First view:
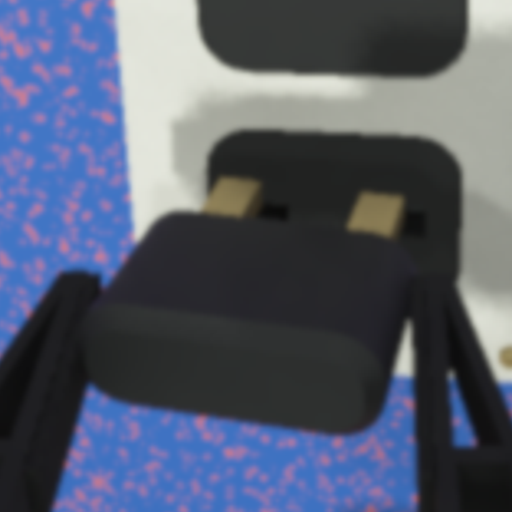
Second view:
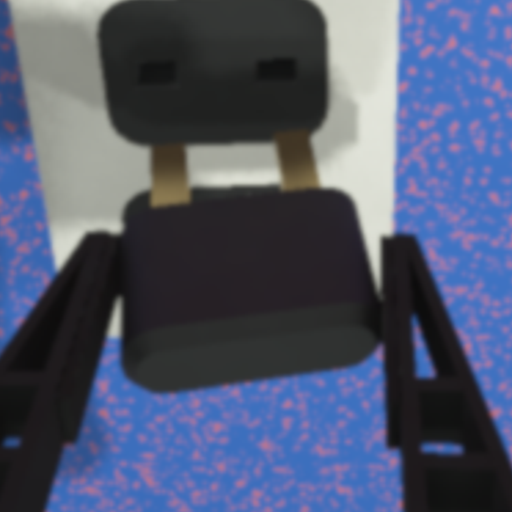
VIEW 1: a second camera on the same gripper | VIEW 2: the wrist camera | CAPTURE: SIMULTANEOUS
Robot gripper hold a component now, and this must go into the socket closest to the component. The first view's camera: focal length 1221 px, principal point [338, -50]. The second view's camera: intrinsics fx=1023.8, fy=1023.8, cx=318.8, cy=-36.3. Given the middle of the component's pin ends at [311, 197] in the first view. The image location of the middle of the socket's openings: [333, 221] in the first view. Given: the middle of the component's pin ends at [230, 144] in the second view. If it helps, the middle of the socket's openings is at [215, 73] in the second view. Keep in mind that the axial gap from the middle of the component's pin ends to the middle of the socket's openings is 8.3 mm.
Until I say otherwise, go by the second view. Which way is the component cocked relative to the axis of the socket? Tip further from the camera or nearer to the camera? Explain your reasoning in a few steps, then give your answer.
If it were straight, the component would be seen about 38° from end-on
It's seen about 43° from end-on
Its tail end leans 43 - 38 = 5° further from the camera, so its tip points nearer to the camera
Final answer: Nearer
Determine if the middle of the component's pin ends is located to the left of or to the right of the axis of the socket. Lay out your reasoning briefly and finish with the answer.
Tip at [230, 144], socket at [215, 73]
Gap along the axis ≈ 8.3 mm
Pushed straight in, it lands at [231, 116]
Its miss has a component of 19.3 px to the right
Scale that way ≈ 5.44 px/mm
Offset = 19.3 / 5.44 = 3.5 mm
Final answer: Right
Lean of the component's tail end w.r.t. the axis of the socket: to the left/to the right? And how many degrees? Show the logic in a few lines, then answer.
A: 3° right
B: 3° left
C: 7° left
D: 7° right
Tip at [230, 144]
30 mm back along its center line: [247, 276]
If it were straight, that would be at [223, 265]
The difference has a component of 24.6 px to the right
At about 6.49 px/mm, that's 24.6 / 6.49 = 3.8 mm
Its tail end leans asin(3.8 / 30) = 7° that way, so its tip points to the left
Final answer: D
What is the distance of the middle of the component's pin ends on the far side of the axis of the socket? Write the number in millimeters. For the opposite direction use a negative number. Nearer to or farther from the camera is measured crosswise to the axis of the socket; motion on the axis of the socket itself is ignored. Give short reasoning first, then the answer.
The second view: tip at [230, 144], socket at [215, 73]
The first view: tip at [311, 197], socket at [333, 221]
Let g be the gap along the axis, d the offset away from the second view's camera, and s the offset to the right in the second view
s ≈ 3.5 mm
In the second view it looks 12.5 mm out along the axis: 0.56 g + 0.83 d - 0.01 s = 12.5
In the first view it looks -2.9 mm out along the axis: 0.57 g - 0.82 d + 0.03 s = -2.9
Solving: g = 8.3 mm, d = 9.5 mm
Final answer: +9.5
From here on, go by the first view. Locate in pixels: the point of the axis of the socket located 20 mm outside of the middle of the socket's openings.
[320, 301]
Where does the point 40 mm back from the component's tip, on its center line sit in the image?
[234, 354]
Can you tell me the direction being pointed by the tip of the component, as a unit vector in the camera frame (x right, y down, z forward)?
[0.21, -0.29, 0.93]
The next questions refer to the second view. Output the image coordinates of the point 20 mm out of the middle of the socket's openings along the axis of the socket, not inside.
[209, 141]
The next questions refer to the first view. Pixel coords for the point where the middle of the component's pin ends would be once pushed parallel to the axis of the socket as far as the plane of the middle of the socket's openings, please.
[317, 167]
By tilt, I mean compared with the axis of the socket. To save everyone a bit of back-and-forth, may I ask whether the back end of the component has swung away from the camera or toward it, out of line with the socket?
Toward
